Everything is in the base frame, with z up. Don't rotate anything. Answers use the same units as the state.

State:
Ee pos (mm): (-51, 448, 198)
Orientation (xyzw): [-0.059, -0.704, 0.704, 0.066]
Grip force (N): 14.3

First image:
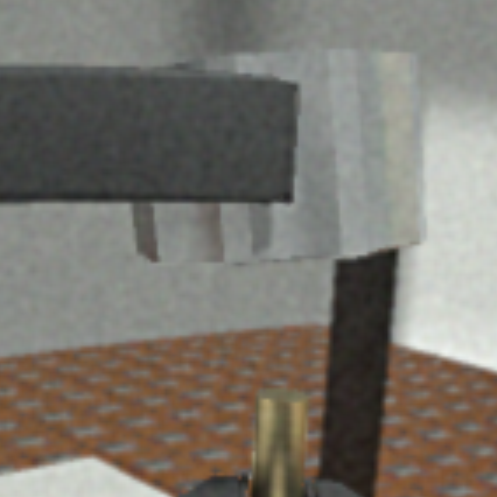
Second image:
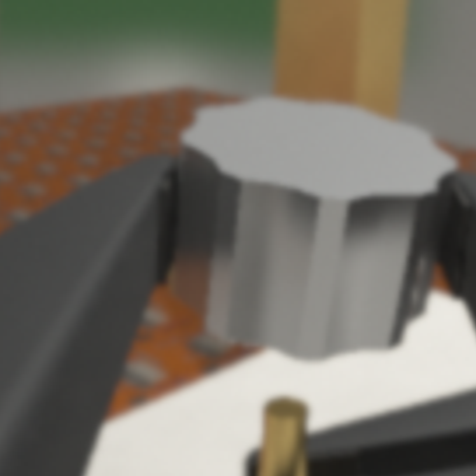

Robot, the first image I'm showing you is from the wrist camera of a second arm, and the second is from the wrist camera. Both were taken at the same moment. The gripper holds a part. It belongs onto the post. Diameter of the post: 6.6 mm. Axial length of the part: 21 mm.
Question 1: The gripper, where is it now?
(-51, 448, 198)
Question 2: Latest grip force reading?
14.3 N
